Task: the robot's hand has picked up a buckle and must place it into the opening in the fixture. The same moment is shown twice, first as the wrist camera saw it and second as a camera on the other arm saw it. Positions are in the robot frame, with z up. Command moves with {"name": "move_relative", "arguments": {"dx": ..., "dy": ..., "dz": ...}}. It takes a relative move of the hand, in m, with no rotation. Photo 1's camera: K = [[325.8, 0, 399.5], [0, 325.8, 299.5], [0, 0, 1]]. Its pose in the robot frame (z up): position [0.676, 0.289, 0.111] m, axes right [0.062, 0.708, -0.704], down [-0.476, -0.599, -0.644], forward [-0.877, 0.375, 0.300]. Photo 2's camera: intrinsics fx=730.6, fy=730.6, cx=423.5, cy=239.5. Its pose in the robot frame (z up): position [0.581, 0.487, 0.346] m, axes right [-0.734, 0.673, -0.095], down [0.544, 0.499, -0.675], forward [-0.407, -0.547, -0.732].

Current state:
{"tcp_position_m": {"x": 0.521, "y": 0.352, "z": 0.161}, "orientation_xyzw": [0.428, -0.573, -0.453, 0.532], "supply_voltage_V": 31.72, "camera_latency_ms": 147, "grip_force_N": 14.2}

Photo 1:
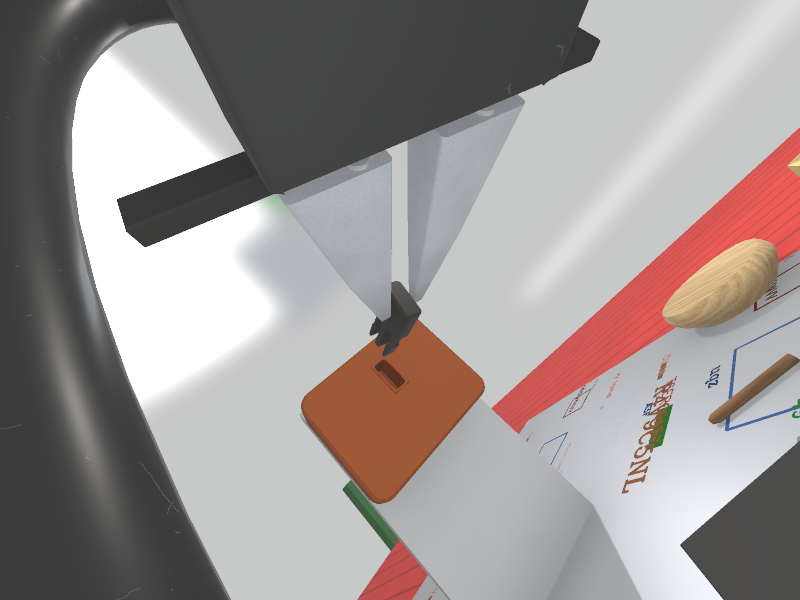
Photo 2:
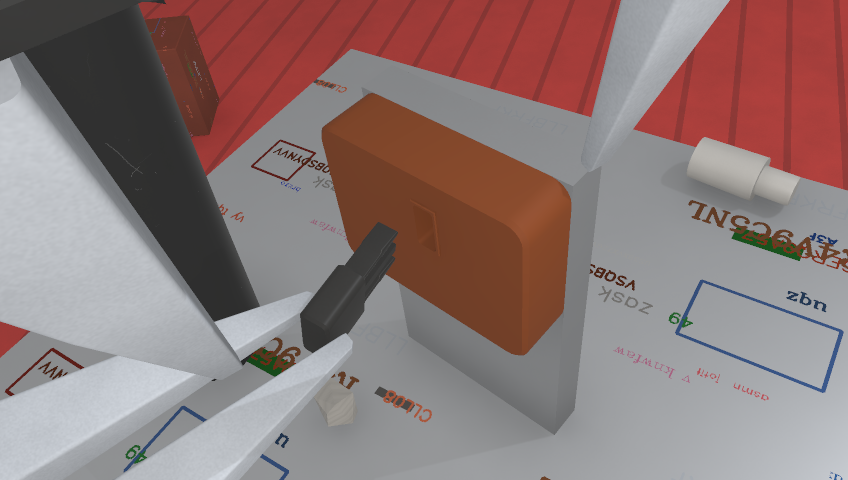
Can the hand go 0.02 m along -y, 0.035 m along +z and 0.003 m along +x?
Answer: {"name": "move_relative", "arguments": {"dx": 0.003, "dy": -0.020, "dz": 0.035}}
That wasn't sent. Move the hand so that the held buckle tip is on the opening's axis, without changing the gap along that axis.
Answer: {"name": "move_relative", "arguments": {"dx": 0.000, "dy": -0.003, "dz": -0.014}}
